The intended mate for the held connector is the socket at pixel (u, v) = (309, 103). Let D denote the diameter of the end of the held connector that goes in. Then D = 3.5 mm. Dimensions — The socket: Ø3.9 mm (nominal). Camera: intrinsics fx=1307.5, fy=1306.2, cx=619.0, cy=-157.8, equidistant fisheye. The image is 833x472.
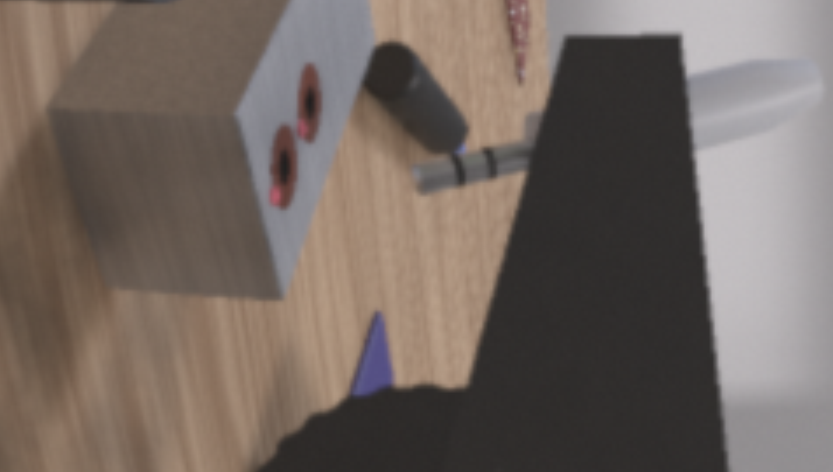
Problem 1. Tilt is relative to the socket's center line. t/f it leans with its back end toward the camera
false
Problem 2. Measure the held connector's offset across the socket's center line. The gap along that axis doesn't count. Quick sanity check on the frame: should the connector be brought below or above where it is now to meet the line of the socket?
Above
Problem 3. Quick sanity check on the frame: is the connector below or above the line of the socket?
Below
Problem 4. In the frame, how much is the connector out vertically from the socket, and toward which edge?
8.1 mm, toward the bottom edge
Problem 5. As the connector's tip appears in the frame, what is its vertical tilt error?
Tip tilted down
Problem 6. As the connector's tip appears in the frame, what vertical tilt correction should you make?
Tip tilted up
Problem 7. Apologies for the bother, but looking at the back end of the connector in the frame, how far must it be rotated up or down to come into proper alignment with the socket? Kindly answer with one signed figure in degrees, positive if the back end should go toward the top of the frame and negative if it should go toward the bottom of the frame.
-12.9°
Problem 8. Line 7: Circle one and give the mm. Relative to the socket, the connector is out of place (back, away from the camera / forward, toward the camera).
Forward, toward the camera, 6.9 mm
